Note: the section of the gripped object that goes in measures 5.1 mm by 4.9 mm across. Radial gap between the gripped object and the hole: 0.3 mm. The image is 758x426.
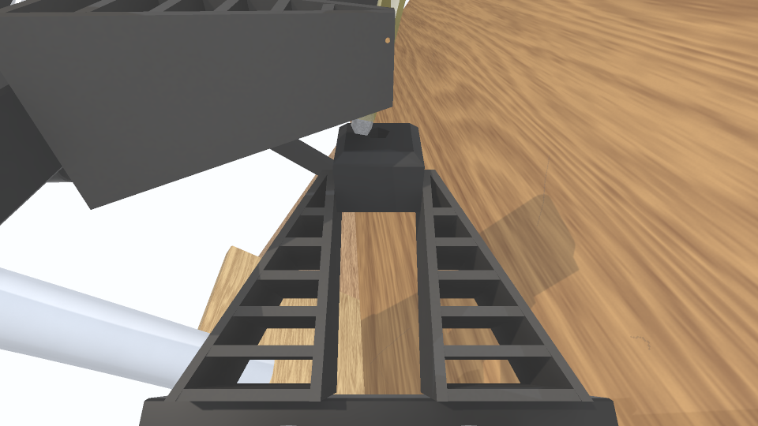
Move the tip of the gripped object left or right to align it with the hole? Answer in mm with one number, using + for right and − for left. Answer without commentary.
4
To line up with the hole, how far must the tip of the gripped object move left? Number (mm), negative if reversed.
-4
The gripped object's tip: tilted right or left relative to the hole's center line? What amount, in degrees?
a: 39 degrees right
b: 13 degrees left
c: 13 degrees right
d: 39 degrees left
b
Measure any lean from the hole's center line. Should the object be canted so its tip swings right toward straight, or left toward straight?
Right
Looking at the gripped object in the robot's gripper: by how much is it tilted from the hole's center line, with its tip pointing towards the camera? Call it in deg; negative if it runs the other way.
-7
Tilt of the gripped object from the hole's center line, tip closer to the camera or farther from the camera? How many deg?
7 degrees farther
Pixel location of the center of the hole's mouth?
(378, 133)
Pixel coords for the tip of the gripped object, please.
(361, 129)
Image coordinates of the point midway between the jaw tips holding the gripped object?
(391, 49)
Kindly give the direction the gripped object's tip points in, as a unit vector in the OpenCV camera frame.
[-0.23, 0.67, 0.71]
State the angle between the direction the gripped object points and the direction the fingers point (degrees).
103
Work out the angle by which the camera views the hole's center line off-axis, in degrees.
61
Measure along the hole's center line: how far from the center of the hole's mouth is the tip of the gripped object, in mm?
1 mm
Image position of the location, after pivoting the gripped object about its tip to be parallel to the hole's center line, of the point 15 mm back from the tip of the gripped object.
(359, 67)
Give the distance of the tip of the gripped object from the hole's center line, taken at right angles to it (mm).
4
